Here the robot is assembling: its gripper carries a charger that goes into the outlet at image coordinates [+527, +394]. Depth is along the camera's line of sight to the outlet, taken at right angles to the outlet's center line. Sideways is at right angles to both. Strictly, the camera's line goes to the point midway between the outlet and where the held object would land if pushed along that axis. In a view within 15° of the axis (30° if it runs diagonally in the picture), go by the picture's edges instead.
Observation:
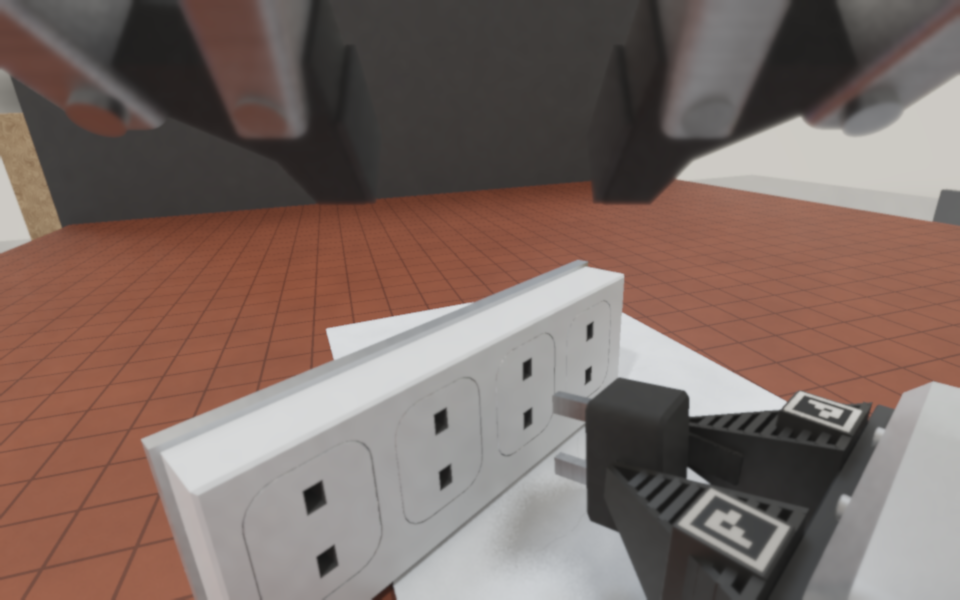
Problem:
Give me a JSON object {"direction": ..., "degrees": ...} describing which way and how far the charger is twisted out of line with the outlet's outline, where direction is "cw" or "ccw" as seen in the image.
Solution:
{"direction": "cw", "degrees": 4}

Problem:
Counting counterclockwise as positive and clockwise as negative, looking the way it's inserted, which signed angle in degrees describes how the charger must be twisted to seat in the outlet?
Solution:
4°

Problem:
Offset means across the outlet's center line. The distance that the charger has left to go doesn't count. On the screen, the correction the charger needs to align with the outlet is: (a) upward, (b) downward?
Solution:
(a) upward

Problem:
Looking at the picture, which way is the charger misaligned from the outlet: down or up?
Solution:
Down

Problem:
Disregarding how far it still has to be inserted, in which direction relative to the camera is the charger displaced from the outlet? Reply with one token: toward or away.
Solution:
toward

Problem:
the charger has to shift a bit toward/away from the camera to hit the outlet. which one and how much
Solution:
away, 16.6 mm

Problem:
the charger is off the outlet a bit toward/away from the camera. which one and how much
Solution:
toward, 16.6 mm

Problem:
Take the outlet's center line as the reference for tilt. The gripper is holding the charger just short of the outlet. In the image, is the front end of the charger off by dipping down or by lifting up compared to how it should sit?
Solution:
down

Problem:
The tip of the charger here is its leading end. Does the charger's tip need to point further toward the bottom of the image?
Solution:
No

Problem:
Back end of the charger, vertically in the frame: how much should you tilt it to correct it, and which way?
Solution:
8°, down
